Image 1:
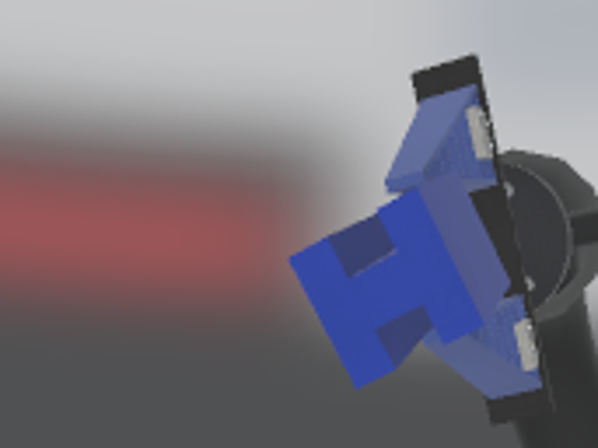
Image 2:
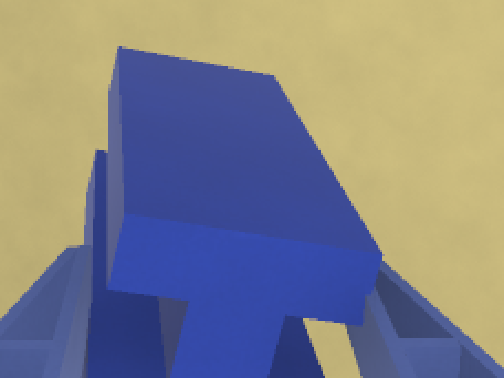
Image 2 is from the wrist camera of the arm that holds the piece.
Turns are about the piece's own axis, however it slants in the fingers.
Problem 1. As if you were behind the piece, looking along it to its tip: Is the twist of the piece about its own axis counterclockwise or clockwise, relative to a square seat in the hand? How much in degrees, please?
clockwise, 13°

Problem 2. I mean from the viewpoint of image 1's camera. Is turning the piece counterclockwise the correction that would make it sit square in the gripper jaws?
no

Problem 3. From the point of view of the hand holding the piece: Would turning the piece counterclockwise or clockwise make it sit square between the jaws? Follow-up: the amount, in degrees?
counterclockwise, 13°

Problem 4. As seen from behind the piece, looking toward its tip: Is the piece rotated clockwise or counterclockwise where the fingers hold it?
clockwise
